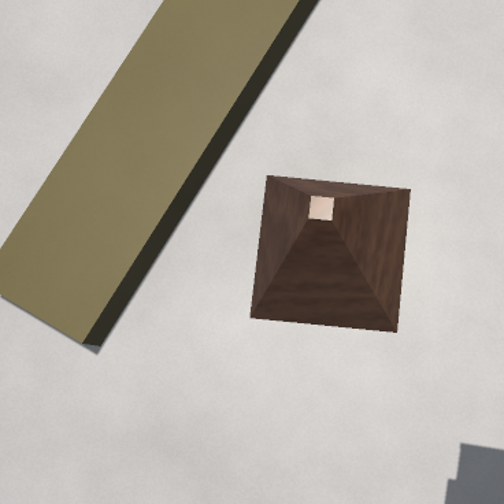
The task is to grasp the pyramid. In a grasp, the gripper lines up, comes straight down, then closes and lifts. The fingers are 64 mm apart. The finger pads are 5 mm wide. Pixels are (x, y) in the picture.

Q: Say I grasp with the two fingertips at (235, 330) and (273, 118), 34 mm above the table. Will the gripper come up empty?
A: Yes
